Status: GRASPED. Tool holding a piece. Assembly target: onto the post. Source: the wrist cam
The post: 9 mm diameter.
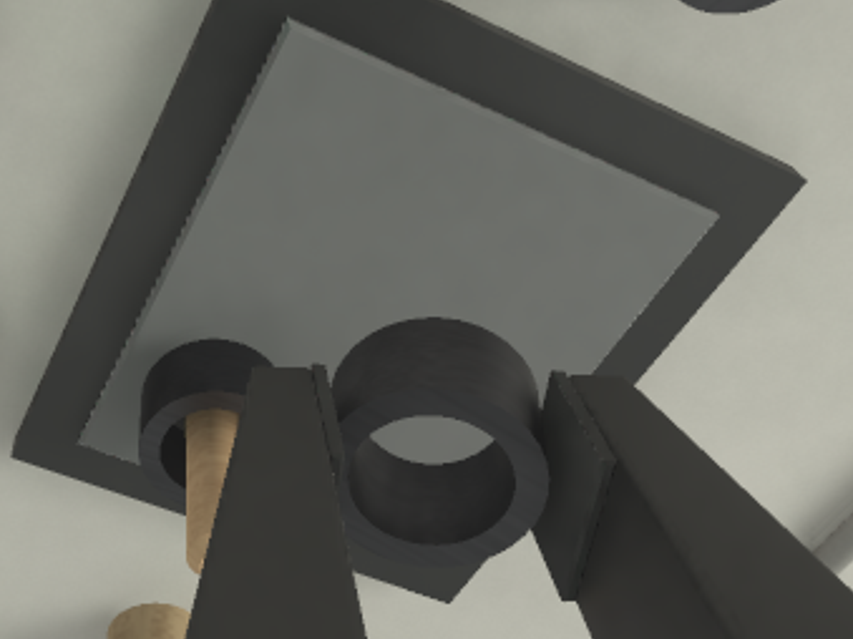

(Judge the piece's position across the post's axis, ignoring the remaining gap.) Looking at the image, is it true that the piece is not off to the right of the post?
No
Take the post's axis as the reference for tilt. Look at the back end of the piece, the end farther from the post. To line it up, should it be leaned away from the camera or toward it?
Away
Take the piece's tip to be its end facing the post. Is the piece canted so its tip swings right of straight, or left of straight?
Right
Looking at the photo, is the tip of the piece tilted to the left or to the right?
To the right.
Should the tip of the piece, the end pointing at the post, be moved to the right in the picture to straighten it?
No
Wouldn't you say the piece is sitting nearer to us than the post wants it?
Yes
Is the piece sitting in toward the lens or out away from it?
in
